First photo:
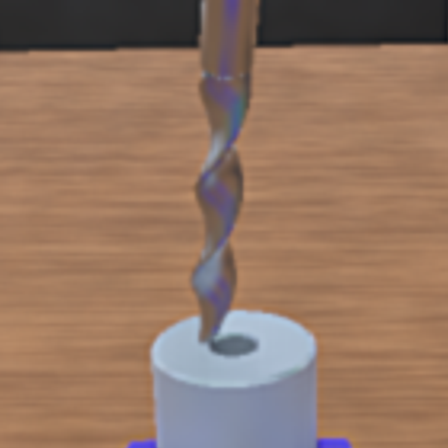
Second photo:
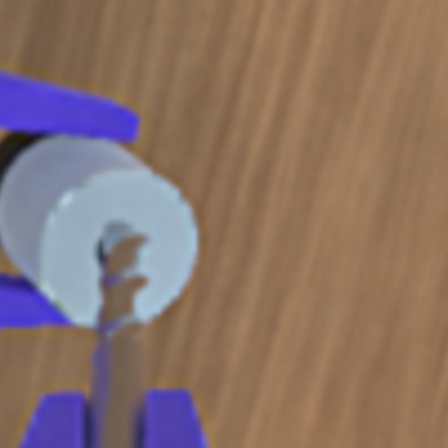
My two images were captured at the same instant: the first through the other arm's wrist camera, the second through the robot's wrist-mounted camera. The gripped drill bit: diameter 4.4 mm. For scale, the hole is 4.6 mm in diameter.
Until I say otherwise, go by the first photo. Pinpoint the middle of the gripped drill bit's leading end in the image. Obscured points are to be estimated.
[209, 329]
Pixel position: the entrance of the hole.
[233, 344]
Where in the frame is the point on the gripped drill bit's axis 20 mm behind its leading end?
[219, 169]
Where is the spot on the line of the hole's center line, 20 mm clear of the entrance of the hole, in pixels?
[226, 149]
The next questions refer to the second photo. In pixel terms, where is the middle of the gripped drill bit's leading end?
[127, 234]
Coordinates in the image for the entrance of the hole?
[120, 251]
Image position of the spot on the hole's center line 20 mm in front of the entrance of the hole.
[196, 319]
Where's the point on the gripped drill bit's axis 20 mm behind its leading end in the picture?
[122, 310]
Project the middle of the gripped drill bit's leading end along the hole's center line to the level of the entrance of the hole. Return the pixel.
[120, 228]
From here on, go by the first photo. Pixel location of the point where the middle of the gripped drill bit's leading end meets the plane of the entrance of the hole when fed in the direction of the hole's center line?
[210, 347]
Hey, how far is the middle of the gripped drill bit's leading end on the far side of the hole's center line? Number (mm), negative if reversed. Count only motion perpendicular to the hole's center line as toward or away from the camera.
-0.4
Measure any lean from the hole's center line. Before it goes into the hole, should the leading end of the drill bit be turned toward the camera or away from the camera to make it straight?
toward
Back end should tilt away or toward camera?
away
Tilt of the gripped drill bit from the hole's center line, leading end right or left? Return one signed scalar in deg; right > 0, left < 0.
-4
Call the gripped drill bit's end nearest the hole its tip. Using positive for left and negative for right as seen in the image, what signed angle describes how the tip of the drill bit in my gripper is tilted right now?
4°
